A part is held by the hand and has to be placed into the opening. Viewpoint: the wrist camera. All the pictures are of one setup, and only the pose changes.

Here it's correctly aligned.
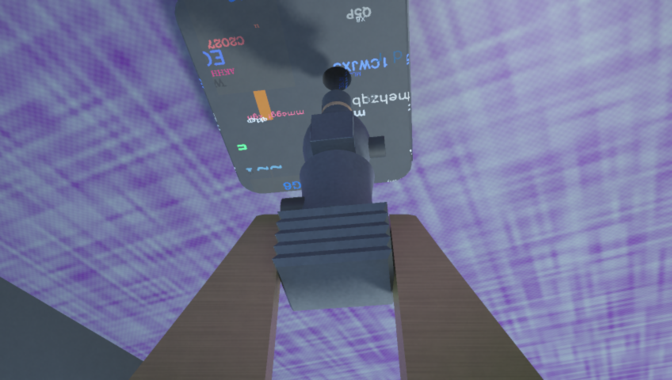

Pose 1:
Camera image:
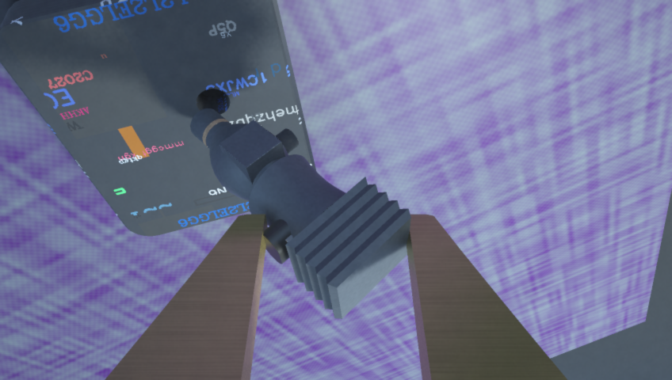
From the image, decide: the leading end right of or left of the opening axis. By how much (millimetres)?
left, 2.6 mm

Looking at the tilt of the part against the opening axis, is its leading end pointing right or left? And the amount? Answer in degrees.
left, 31.3 degrees
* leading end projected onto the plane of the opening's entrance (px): (202, 110)
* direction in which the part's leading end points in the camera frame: [-0.70, -0.55, 0.45]

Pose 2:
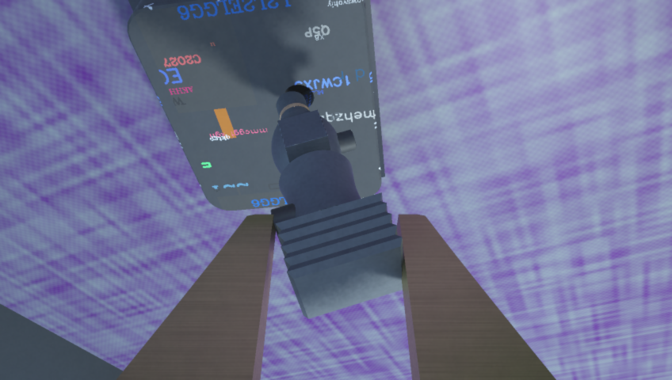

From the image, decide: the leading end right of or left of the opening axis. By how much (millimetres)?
left, 2.0 mm

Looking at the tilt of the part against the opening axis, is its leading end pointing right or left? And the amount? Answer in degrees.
left, 15.0 degrees
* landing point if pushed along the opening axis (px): (291, 92)
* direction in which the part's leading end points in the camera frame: [-0.26, -0.70, 0.66]

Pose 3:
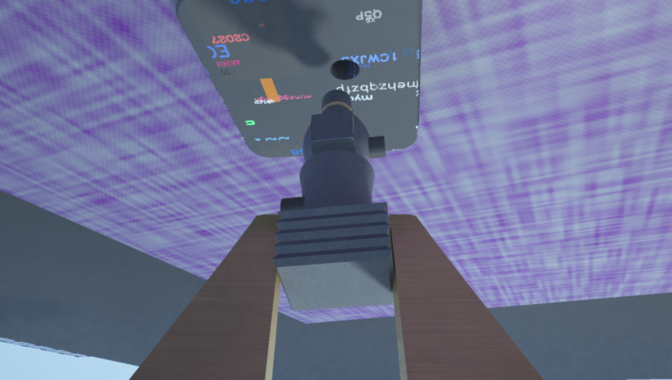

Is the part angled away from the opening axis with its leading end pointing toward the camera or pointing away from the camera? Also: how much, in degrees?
away, 16.3 degrees

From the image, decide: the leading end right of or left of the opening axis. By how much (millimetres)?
left, 2.0 mm

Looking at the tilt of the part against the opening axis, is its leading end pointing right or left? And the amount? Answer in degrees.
left, 0.8 degrees
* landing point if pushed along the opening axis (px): (337, 70)
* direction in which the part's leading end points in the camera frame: [0.00, -0.72, 0.70]

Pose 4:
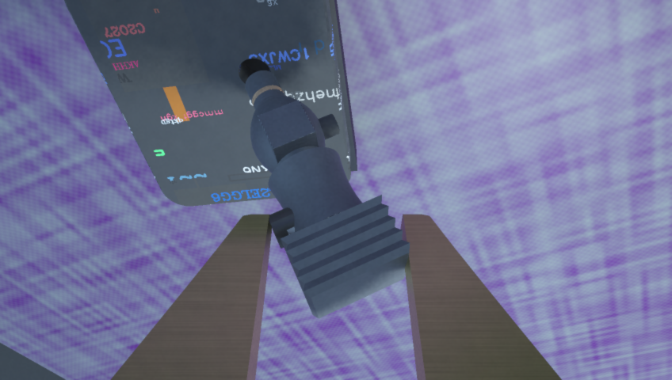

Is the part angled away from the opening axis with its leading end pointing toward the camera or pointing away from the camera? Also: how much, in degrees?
toward, 8.4 degrees

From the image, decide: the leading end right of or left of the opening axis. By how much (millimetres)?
right, 1.7 mm

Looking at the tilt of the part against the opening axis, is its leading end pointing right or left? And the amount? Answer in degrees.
left, 28.3 degrees
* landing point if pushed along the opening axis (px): (261, 74)
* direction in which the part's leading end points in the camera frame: [-0.41, -0.79, 0.46]

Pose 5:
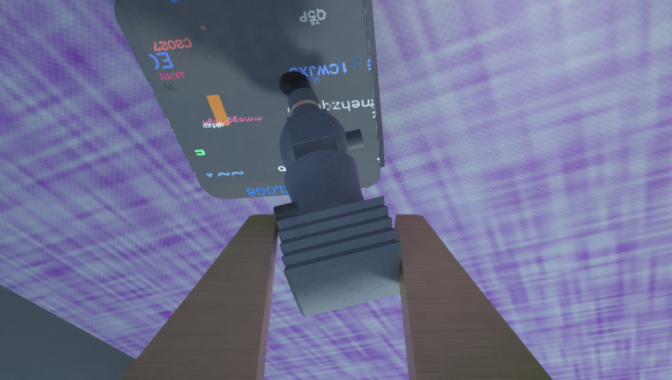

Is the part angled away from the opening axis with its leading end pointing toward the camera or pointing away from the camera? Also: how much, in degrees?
away, 2.5 degrees

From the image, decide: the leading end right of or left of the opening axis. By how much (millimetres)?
right, 2.5 mm

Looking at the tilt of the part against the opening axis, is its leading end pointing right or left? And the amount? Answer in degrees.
left, 12.5 degrees
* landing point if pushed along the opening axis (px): (303, 93)
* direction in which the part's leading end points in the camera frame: [-0.20, -0.72, 0.66]

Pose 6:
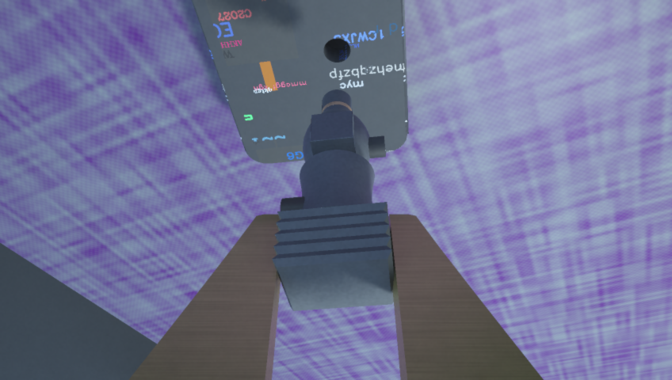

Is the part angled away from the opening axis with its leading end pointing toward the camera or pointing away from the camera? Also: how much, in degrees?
0.0 degrees

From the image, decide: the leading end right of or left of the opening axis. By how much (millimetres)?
0.0 mm

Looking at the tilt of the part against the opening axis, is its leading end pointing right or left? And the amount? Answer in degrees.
left, 0.2 degrees
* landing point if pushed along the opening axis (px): (337, 50)
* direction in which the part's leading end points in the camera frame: [0.00, -0.72, 0.70]

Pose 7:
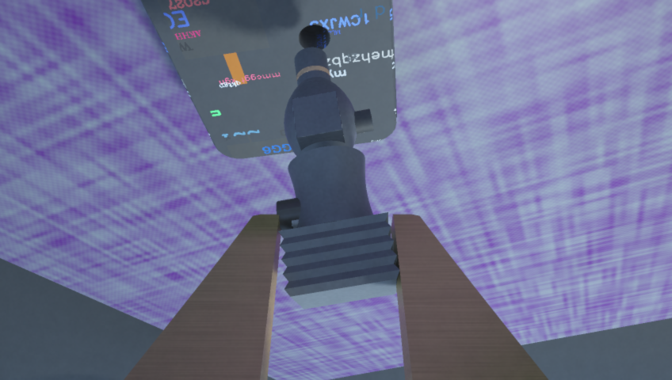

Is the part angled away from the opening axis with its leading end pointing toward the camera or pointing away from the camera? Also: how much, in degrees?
toward, 12.6 degrees

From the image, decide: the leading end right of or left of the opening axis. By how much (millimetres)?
left, 1.2 mm

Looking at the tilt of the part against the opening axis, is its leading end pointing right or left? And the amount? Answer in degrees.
left, 5.1 degrees
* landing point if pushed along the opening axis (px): (309, 29)
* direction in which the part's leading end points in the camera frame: [-0.14, -0.91, 0.40]
